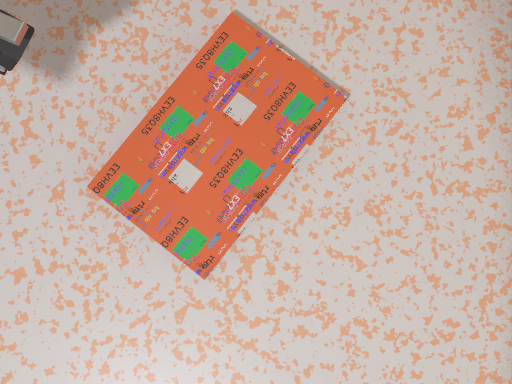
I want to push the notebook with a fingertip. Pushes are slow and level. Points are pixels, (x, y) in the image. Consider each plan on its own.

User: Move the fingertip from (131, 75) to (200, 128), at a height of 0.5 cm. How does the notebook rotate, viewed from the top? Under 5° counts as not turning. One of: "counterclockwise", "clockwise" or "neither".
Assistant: neither

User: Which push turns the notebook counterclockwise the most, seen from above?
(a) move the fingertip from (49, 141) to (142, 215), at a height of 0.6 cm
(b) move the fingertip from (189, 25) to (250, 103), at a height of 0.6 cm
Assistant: (a)

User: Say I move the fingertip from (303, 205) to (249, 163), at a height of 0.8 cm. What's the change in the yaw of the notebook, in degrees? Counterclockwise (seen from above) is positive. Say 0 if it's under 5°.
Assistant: 0

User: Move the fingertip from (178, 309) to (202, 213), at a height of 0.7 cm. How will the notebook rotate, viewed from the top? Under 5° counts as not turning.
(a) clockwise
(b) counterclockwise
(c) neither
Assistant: c

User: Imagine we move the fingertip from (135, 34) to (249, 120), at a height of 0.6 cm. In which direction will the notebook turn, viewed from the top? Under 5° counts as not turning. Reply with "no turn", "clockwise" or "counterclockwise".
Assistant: clockwise

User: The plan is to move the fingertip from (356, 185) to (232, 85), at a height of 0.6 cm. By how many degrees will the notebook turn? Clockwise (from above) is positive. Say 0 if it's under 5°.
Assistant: -40
